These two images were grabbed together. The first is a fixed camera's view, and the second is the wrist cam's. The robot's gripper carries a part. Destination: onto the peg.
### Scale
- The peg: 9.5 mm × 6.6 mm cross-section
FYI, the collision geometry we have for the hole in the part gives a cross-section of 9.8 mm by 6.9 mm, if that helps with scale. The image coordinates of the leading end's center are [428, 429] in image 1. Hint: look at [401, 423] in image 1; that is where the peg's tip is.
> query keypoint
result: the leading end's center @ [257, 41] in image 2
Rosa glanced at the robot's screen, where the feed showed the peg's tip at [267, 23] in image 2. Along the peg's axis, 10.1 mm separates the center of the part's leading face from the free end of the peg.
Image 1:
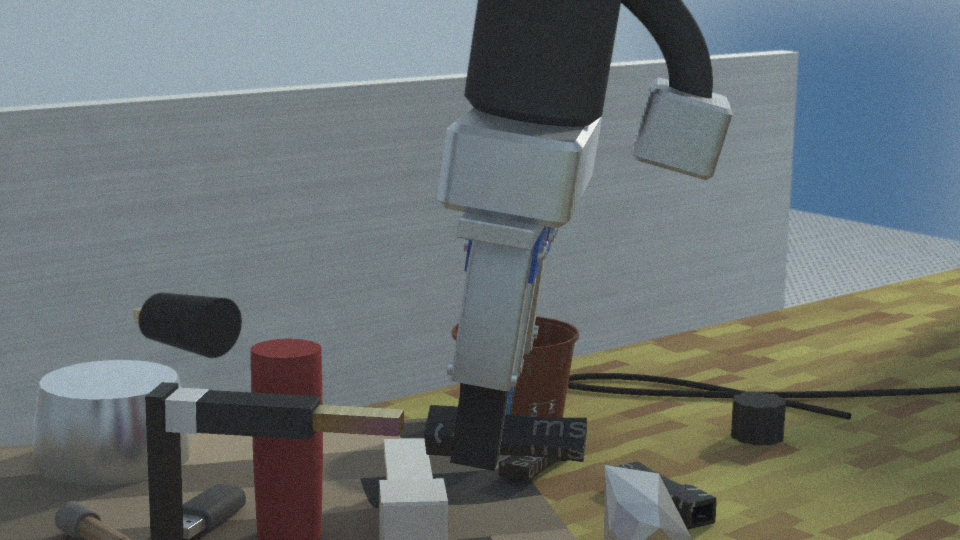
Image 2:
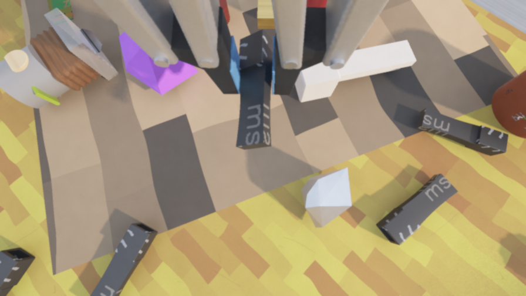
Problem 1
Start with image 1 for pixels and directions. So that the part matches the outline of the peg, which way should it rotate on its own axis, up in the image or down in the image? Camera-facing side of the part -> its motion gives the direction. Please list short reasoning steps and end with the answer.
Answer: Across its leading end, its midline runs from [424, 445] to [431, 414]
Matched to the peg, that would run from [424, 436] to [431, 423]
So it's rolled about 30° down in the image
Answer: up

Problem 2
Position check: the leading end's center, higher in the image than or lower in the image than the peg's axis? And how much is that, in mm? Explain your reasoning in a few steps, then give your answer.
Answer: Leading end at [428, 429], peg at [401, 423]
Gap along the axis ≈ 10.1 mm
Pushed straight on, it lands at [398, 427]
Its miss has a component of 5.1 px down in the image
Scale that way ≈ 2.96 px/mm
Offset = 5.1 / 2.96 = 1.7 mm
Answer: lower, 1.7 mm

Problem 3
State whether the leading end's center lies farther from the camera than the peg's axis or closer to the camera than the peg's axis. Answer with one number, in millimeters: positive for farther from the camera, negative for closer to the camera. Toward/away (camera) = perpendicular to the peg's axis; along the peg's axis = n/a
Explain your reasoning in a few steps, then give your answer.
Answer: Image 1: leading end at [428, 429], peg at [401, 423]
Image 2: leading end at [257, 41], peg at [267, 23]
Let g be the gap along the axis, d the offset away from image 1's camera, and s the offset downward in image 1
s ≈ 1.7 mm
In image 1 it looks 9.1 mm out along the axis: 0.98 g + 0.19 d = 9.1
In image 2 it looks -4.5 mm across the axis (right is positive): 0.96 d - 0.29 s = -4.5
Solving: g = 10.1 mm, d = -4.2 mm
Answer: -4.2

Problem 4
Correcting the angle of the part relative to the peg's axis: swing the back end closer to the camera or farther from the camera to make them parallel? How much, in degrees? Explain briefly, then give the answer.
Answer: If it were straight, the part would be seen about 80° from end-on
It's seen about 81° from end-on
Its back end leans 81 - 80 = 1° farther from the camera, so its leading end points closer to the camera
Answer: closer, 1°

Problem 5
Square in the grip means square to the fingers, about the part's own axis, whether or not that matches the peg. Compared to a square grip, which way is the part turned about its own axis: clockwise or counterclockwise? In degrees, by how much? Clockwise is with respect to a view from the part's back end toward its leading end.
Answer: counterclockwise, 30°
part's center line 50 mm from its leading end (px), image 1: [576, 439]
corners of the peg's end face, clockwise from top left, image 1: [404, 409], [404, 427], [398, 436], [398, 418]
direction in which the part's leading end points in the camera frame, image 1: [-0.99, -0.05, 0.14]
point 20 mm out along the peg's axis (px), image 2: [266, 58]
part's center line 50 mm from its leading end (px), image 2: [253, 139]
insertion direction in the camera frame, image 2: [0.02, -0.97, 0.25]
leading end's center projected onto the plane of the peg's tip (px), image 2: [258, 24]
